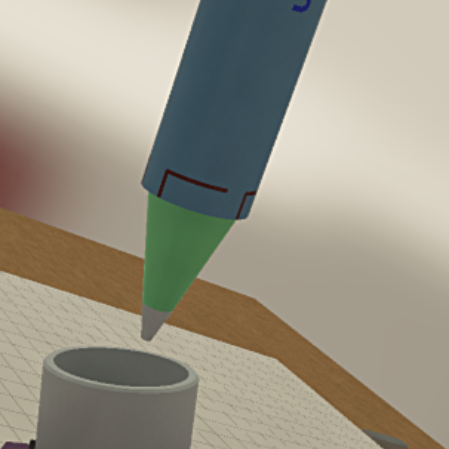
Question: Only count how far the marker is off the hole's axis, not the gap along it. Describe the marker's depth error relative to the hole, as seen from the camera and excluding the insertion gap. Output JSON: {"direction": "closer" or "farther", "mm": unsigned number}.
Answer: {"direction": "closer", "mm": 6.6}
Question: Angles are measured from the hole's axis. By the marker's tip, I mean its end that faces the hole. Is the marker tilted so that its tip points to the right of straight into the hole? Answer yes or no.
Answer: no
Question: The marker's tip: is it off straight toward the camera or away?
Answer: Away, by 6°.
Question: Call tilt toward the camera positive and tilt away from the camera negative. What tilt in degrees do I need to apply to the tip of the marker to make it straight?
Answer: +6°
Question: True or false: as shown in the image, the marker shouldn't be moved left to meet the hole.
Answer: False
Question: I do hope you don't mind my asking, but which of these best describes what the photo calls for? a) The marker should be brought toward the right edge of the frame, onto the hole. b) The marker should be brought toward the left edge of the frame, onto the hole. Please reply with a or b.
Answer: b
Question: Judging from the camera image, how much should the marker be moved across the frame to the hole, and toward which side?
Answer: 2.9 mm toward the left
